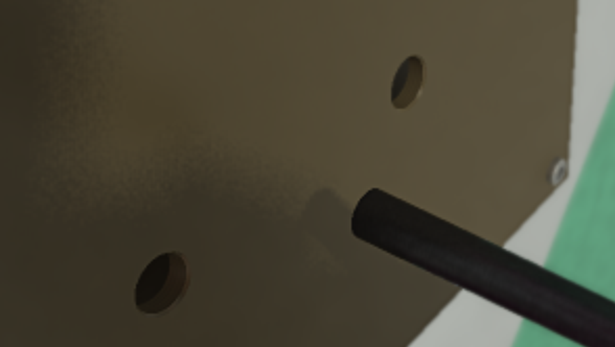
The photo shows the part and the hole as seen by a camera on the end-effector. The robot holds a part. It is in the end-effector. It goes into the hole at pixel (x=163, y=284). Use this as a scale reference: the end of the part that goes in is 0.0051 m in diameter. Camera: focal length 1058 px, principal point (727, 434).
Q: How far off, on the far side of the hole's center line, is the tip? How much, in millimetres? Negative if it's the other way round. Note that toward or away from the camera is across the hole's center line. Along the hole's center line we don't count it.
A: 5.9

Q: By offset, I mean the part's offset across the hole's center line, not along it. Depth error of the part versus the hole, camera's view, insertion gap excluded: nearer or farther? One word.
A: farther

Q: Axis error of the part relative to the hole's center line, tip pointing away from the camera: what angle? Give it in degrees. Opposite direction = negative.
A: 0
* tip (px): (368, 213)
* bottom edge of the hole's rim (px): (148, 314)
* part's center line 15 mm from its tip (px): (504, 278)
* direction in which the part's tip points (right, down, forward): [-0.89, -0.43, 0.13]
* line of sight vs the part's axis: 61°
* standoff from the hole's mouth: 11.2 mm
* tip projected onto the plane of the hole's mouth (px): (270, 166)
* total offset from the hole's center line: 15.5 mm
